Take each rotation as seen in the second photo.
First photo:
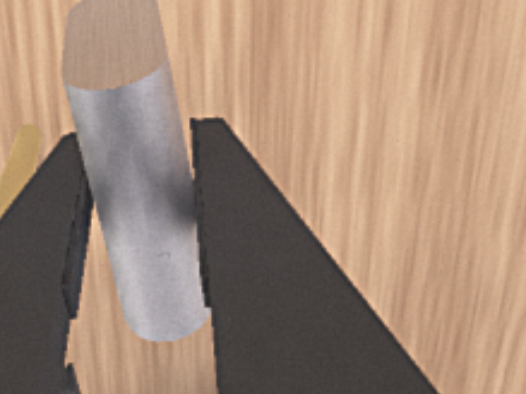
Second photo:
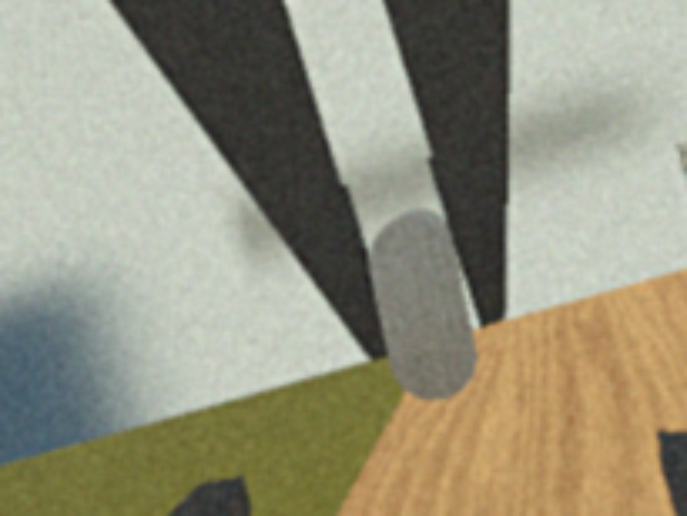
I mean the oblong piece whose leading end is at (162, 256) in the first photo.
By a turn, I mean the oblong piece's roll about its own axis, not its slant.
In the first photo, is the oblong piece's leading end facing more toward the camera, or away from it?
Away
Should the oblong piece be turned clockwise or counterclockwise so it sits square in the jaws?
Counterclockwise
